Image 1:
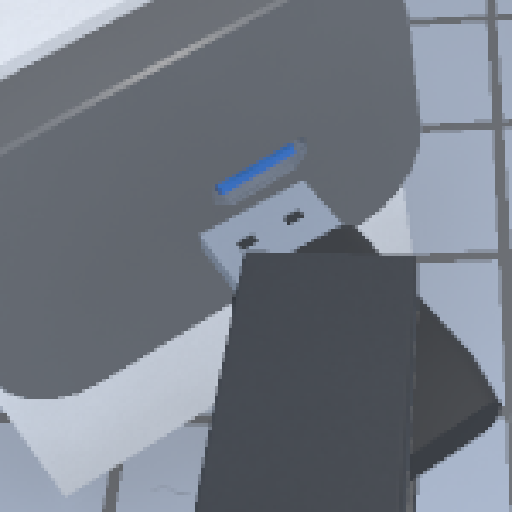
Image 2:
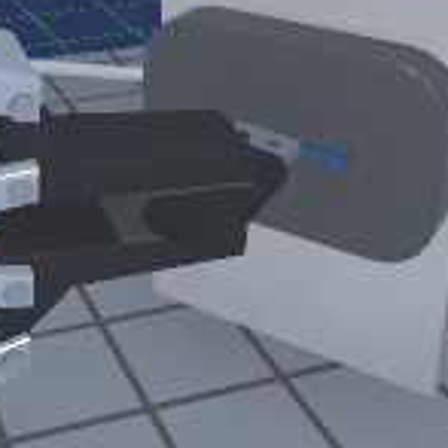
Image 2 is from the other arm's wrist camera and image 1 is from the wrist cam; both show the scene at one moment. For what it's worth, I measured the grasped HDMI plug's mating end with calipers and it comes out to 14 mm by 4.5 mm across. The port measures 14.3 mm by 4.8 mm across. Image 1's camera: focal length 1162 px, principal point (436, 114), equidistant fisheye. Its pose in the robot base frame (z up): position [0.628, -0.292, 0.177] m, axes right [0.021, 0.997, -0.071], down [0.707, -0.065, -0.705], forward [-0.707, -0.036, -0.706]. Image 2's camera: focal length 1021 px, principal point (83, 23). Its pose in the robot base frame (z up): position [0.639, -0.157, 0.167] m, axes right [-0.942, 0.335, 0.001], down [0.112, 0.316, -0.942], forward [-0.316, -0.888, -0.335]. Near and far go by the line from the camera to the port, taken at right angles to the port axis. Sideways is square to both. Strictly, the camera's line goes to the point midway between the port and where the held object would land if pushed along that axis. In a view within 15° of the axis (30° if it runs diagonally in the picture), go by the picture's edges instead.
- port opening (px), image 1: (260, 174)
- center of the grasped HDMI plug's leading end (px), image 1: (252, 218)
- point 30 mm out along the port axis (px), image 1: (398, 324)
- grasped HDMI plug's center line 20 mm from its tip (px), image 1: (350, 336)
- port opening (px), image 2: (317, 156)
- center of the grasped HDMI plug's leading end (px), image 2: (267, 139)
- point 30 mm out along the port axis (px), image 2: (255, 217)
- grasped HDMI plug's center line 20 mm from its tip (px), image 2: (221, 185)
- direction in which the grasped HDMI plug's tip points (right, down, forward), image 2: [0.57, -0.34, 0.75]
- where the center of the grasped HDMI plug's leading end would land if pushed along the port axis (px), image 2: (290, 120)
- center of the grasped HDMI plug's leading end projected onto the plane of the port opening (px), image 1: (206, 164)
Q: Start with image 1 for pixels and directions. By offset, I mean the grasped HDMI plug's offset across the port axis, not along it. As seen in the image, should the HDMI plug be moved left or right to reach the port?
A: Right
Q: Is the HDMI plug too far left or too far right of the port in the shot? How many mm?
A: Left, 4.3 mm
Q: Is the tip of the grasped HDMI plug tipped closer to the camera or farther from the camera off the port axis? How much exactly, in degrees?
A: 4° closer
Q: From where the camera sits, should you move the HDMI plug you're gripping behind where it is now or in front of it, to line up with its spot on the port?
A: Behind
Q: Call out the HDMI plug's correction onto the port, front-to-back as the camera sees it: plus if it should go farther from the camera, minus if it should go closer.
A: +8.3 mm
